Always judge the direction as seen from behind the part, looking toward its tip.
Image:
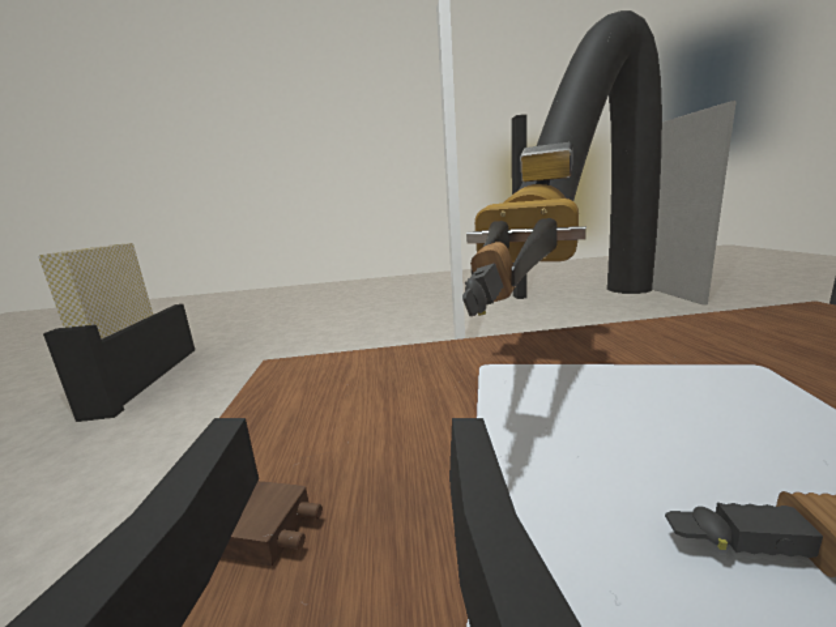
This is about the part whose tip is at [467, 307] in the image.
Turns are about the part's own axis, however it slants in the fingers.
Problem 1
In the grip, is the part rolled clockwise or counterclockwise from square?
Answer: clockwise
